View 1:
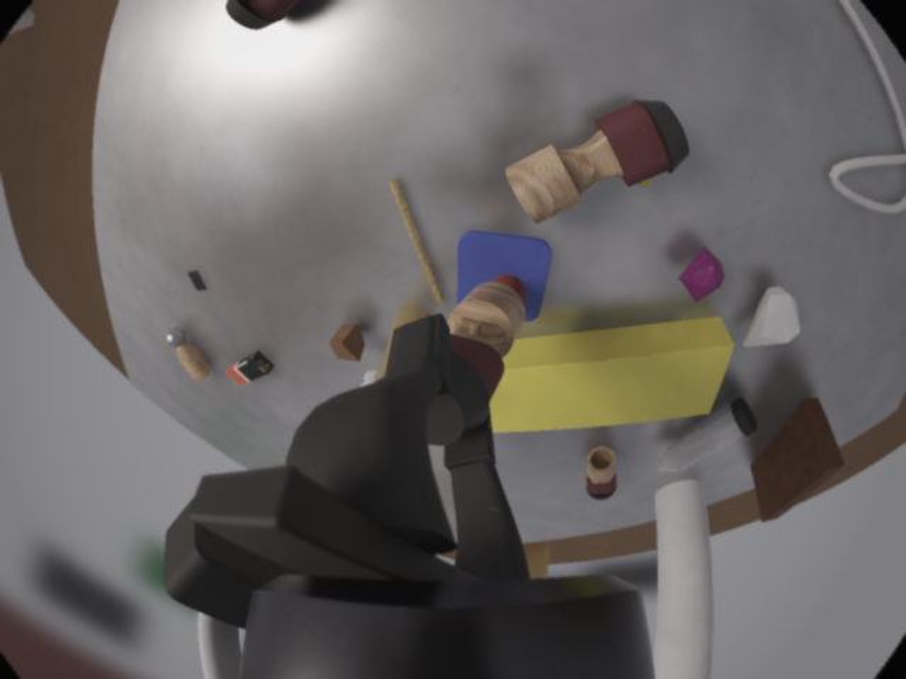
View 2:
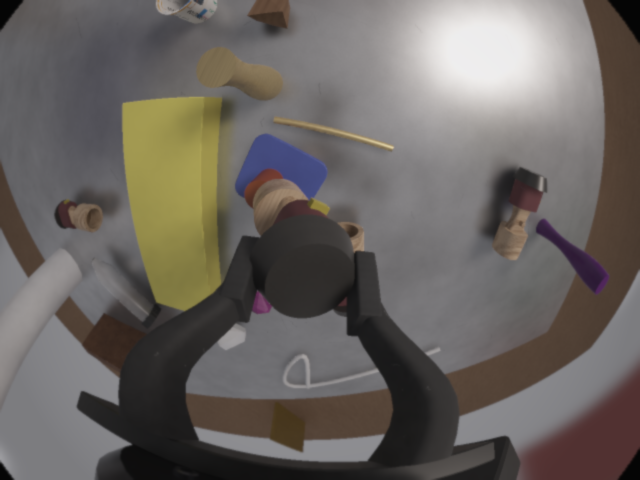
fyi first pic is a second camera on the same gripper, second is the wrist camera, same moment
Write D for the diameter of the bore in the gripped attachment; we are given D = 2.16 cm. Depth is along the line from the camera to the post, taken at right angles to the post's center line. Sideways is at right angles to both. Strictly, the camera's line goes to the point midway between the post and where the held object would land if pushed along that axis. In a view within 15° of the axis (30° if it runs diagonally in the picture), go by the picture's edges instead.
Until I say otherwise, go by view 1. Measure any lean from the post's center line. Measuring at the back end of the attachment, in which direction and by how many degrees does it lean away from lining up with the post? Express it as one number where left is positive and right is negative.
+12°
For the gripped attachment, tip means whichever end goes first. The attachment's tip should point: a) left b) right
a
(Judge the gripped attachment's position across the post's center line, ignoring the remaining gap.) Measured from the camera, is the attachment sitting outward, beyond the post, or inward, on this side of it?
Inward
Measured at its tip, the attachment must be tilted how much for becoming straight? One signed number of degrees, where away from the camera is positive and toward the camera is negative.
-13°
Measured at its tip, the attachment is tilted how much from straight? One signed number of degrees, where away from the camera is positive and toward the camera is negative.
+13°
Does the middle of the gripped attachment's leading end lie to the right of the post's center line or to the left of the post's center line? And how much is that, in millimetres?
Left, 5.0 mm
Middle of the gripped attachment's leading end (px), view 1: [495, 311]
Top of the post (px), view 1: [504, 320]
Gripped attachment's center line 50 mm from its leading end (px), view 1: [455, 366]
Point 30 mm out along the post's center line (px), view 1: [499, 363]
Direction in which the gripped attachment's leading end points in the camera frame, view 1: [0.39, -0.48, 0.79]
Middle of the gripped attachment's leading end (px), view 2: [278, 203]
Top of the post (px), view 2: [259, 196]
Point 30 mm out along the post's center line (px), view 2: [244, 217]
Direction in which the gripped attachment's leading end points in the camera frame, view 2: [-0.26, -0.46, 0.85]
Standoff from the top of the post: 8.2 mm
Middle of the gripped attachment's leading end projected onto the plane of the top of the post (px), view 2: [281, 198]
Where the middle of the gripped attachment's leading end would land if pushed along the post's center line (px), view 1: [496, 300]
